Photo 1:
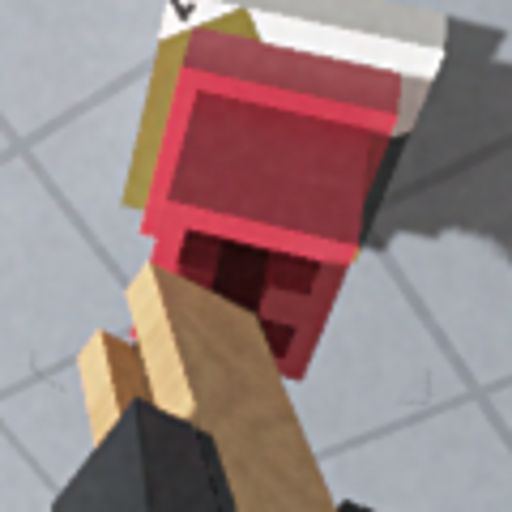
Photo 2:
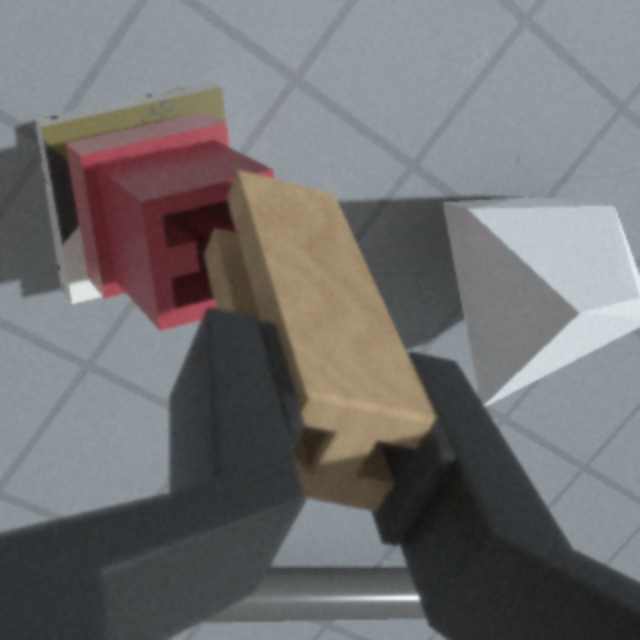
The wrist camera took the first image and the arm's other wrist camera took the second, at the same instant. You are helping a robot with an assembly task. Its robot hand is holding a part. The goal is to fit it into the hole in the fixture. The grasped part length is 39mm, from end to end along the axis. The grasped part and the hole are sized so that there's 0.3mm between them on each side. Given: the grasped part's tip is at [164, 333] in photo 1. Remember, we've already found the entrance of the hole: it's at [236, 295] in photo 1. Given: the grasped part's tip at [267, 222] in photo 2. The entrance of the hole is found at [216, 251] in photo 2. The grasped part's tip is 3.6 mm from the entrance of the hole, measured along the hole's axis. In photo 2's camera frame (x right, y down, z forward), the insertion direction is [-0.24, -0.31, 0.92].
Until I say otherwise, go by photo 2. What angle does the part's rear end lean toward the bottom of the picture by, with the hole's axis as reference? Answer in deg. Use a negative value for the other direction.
15
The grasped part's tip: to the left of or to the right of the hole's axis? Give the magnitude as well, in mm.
Right, 5 mm
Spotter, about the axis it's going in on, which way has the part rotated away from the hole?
Clockwise
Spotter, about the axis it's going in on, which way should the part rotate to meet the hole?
Counterclockwise
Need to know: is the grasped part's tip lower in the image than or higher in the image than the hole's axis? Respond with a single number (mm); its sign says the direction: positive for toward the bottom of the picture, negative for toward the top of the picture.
-4
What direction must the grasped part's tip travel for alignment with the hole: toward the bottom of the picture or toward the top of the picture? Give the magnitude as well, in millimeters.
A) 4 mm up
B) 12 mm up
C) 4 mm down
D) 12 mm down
C
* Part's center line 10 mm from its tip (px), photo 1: [183, 395]
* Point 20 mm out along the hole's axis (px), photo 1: [205, 452]
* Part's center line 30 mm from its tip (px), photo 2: [322, 390]
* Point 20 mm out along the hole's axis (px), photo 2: [290, 309]
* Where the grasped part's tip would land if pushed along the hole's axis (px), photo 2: [254, 214]
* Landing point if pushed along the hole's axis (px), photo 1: [170, 308]
